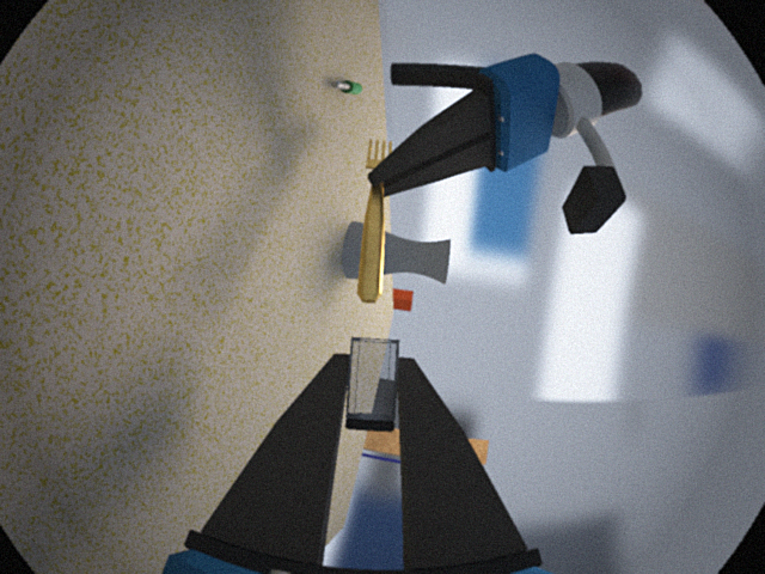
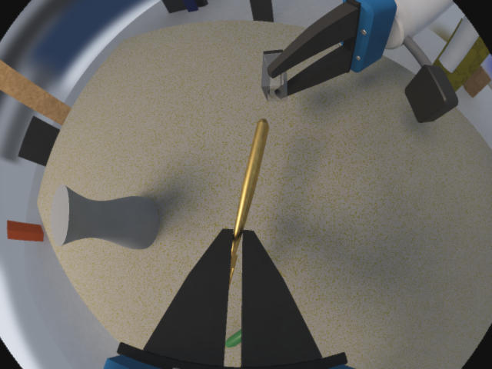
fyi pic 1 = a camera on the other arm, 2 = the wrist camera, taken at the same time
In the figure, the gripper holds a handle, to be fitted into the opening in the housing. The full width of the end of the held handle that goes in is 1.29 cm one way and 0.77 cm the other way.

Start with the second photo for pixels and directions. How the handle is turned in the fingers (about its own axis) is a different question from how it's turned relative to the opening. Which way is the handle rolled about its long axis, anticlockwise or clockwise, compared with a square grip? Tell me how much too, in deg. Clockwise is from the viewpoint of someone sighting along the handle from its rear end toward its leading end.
24° anticlockwise
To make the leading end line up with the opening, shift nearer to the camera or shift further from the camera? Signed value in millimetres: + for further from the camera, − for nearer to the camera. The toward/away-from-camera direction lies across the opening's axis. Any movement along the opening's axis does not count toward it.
-6
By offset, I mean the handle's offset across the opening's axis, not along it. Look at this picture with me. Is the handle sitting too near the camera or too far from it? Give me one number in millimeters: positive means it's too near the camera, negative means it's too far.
-6 mm
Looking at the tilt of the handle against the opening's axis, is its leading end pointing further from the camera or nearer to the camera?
Nearer
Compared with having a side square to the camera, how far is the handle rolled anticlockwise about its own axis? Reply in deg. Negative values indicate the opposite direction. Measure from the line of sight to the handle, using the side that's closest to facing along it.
21
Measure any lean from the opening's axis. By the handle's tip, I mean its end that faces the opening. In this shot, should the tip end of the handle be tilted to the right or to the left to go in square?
It should be tilted to the left.
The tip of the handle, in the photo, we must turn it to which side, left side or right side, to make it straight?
left
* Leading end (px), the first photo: (368, 301)
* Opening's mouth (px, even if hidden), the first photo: (375, 340)
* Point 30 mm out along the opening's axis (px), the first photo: (378, 280)
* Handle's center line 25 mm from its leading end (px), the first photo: (371, 259)
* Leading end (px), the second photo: (264, 120)
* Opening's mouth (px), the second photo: (274, 94)
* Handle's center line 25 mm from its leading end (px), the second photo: (257, 152)
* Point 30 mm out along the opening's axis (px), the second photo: (273, 129)
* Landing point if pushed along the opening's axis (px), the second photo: (265, 97)
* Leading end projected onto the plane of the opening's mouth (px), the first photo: (365, 341)
